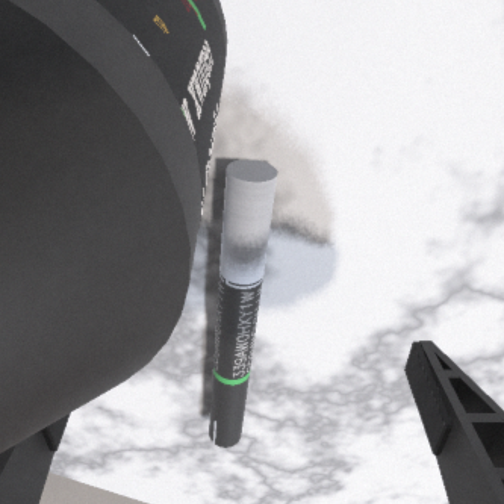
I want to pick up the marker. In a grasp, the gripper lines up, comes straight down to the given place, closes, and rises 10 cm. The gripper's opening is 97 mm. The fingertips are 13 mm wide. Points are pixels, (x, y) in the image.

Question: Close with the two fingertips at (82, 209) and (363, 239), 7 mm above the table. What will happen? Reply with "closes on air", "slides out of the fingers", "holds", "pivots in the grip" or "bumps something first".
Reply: holds
